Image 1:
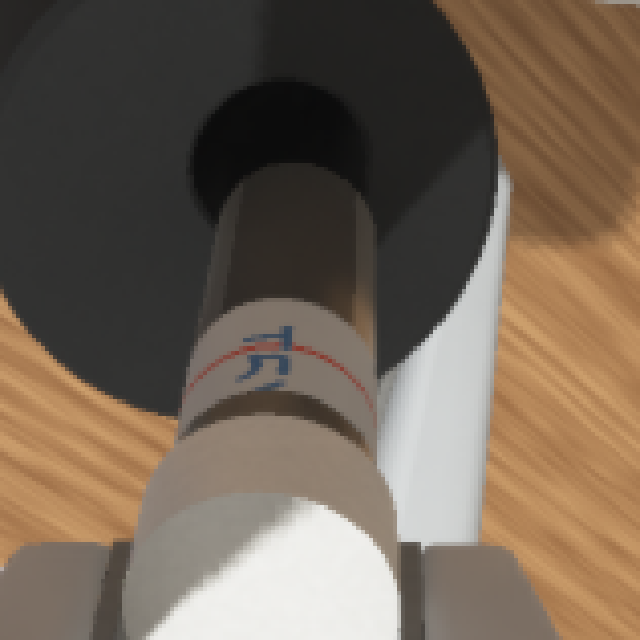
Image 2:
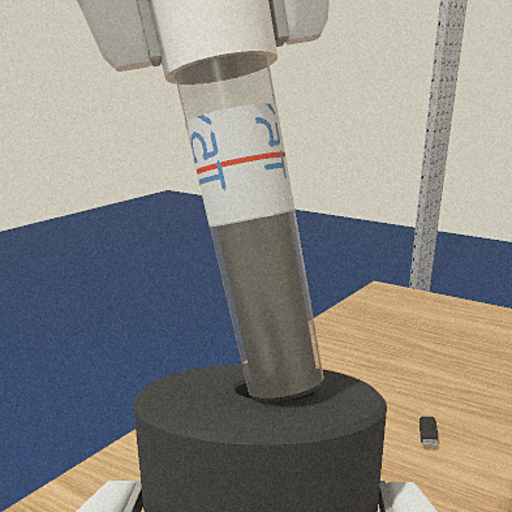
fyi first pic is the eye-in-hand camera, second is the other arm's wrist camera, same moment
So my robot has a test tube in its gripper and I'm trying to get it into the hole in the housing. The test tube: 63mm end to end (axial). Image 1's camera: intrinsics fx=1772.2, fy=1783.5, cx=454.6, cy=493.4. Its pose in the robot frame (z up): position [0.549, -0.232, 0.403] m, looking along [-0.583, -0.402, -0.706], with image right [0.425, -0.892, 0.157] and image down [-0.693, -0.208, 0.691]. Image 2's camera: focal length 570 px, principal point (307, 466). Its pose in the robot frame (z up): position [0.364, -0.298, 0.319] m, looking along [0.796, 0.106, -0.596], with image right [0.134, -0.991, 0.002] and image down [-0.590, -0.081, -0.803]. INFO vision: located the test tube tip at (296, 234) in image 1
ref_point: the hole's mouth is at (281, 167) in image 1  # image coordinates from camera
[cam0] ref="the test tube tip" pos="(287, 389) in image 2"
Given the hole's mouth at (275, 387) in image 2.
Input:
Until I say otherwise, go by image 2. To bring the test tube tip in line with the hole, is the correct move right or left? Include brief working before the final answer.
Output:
Tip at (287, 389), hole at (275, 387)
Gap along the axis ≈ 1.5 mm
Pushed straight in, it lands at (286, 396)
Its miss has a component of 11.5 px right
Scale that way ≈ 4.98 px/mm
Offset = 11.5 / 4.98 = 2.3 mm
=> Left
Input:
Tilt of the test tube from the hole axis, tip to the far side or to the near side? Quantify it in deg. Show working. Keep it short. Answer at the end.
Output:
If it were straight, the test tube would be seen about 74° from end-on
It's seen about 73° from end-on
Its tail end leans 74 - 73 = 1° to the near side, so its tip points to the far side
=> Far side, 1 degree
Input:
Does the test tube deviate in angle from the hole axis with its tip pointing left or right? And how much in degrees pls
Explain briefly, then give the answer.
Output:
Tip at (287, 389)
50 mm back along its center line: (226, 90)
If it were straight, that would be at (292, 85)
The difference has a component of 65.8 px left
At about 6.32 px/mm, that's 65.8 / 6.32 = 10.4 mm
Its tail end leans asin(10.4 / 50) = 12° that way, so its tip points right
=> Right, 12 degrees
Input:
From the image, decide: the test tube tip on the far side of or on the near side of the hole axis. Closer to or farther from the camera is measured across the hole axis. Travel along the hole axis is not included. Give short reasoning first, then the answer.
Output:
Image 2: tip at (287, 389), hole at (275, 387)
Image 1: tip at (296, 234), hole at (281, 167)
Let g be the gap along the axis, d the offset away from image 2's camera, and s the offset to the right in image 2
s ≈ 2.3 mm
In image 2 it looks -0.2 mm out along the axis: 0.96 g + 0.28 d = -0.2
In image 1 it looks 6.2 mm out along the axis: 0.4 g - 0.77 d + 0.49 s = 6.2
Solving: g = 1.5 mm, d = -5.8 mm
=> Near side
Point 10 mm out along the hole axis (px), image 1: (299, 209)
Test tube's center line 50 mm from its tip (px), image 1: (271, 507)
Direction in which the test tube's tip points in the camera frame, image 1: [-0.04, -0.51, 0.86]
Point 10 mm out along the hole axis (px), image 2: (275, 339)
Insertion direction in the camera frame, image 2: [-0.03, 0.91, 0.41]
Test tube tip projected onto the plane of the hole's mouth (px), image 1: (293, 227)
